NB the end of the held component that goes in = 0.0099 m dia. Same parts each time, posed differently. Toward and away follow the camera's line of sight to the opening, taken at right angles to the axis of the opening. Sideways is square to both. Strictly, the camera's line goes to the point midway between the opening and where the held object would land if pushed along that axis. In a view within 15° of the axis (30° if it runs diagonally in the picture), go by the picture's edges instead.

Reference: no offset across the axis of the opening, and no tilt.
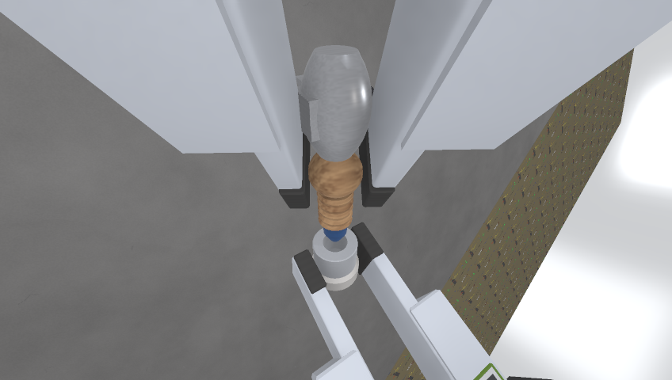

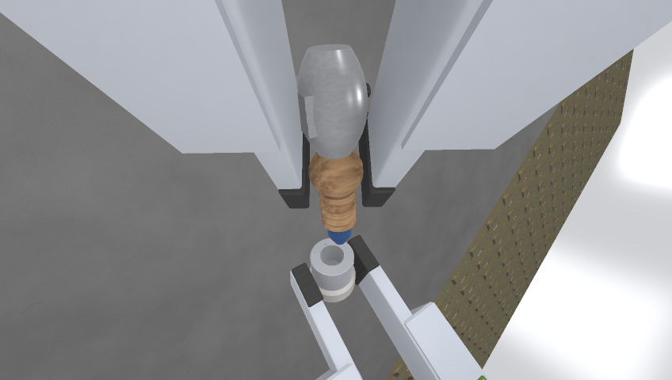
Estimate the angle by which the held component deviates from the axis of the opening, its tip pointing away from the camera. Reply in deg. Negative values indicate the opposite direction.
-3
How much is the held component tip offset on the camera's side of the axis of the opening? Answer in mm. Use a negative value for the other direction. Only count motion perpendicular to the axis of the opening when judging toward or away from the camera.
-0.5
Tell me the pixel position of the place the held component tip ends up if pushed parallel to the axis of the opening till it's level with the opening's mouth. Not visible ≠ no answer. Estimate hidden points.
[339, 254]
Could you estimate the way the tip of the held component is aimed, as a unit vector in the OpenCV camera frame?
[0.05, 0.79, 0.61]

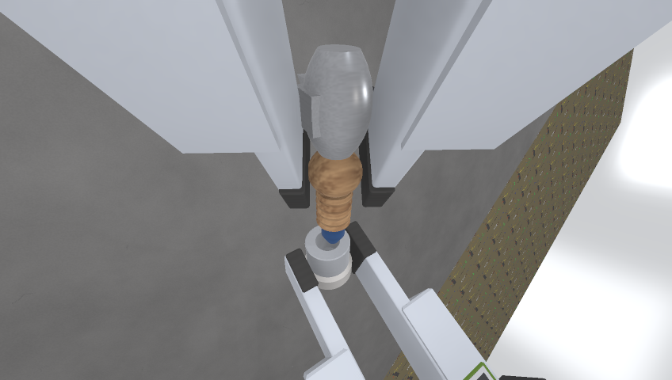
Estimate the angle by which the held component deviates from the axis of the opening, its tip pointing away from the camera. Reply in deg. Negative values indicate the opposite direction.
-2
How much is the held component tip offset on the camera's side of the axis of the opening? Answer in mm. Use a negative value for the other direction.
1.6
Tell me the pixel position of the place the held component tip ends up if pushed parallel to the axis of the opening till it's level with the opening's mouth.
[332, 243]
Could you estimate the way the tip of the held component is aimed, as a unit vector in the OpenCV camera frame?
[-0.03, 0.78, 0.63]

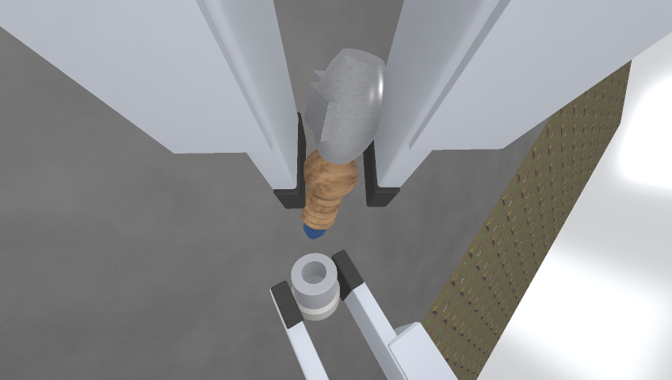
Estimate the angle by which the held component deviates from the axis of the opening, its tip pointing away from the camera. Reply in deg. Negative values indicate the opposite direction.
3
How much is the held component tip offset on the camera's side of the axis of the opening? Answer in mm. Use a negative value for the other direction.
-10.7
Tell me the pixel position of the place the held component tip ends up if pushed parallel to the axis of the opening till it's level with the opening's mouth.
[314, 251]
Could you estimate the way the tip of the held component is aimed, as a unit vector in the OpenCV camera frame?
[-0.23, 0.72, 0.66]

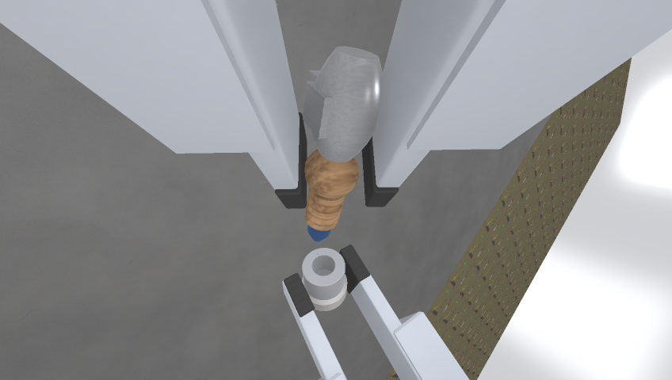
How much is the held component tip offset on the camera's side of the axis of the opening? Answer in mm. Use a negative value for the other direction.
-3.9
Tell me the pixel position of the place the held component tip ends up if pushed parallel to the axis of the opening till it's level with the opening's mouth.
[318, 258]
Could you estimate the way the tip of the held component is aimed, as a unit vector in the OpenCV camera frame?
[-0.19, 0.75, 0.64]

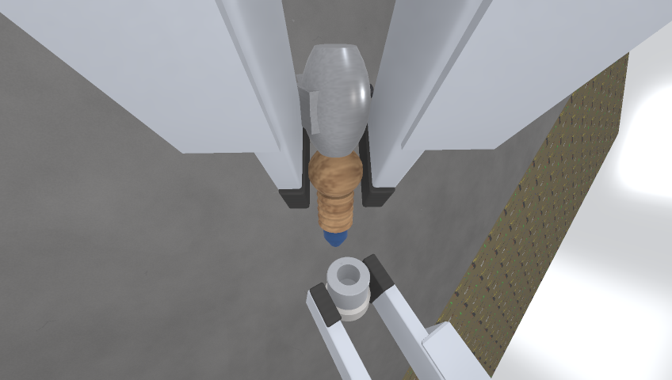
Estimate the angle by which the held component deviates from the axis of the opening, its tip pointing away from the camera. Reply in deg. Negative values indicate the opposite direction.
-3
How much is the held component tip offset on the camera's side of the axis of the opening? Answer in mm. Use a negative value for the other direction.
-2.6
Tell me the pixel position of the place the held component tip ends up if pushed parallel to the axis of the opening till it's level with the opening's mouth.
[335, 269]
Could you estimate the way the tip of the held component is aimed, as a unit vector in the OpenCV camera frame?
[0.00, 0.81, 0.58]

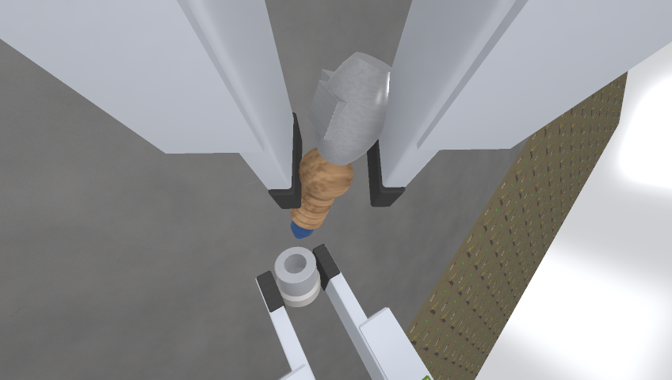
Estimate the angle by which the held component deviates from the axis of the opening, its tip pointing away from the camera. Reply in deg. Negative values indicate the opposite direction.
6
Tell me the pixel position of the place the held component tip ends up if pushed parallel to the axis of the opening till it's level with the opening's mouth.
[303, 262]
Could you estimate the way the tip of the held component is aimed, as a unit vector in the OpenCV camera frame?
[-0.35, 0.70, 0.62]

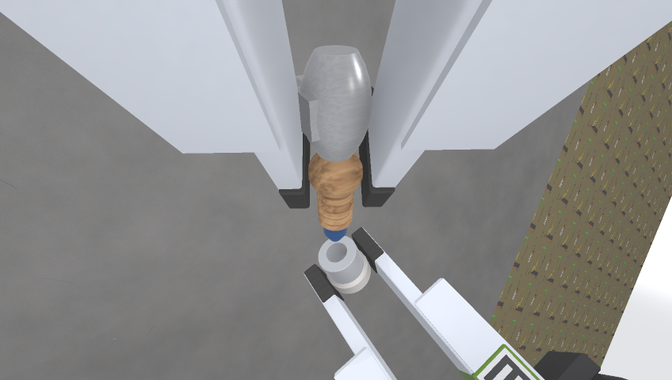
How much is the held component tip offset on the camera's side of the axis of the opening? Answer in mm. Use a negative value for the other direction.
5.1
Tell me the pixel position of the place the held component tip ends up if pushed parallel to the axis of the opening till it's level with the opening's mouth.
[346, 255]
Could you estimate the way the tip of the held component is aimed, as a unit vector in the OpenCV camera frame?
[-0.01, 0.75, 0.66]
